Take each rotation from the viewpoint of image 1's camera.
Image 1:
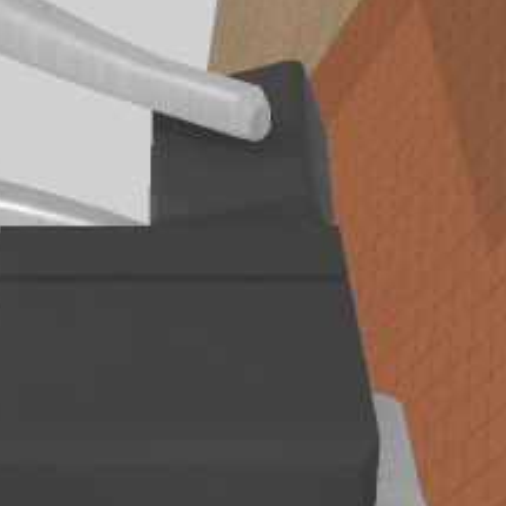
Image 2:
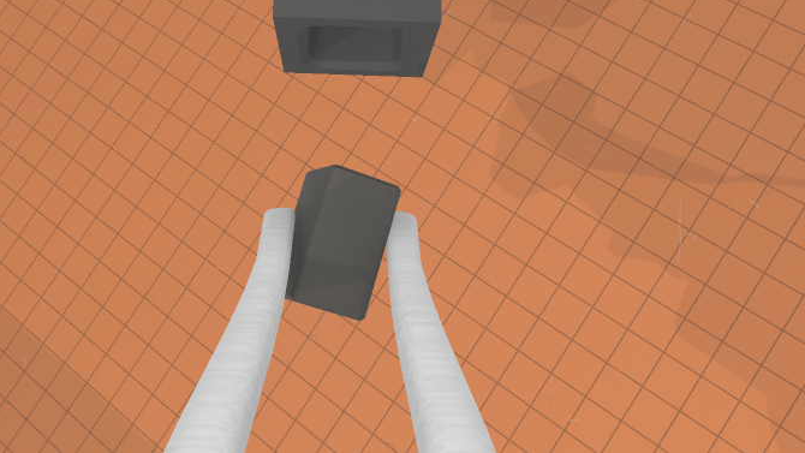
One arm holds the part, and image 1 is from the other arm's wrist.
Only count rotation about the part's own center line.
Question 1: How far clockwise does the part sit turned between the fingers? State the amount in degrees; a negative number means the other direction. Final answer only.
-17.7
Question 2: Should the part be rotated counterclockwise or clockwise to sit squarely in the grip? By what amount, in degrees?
Clockwise, 17.7°
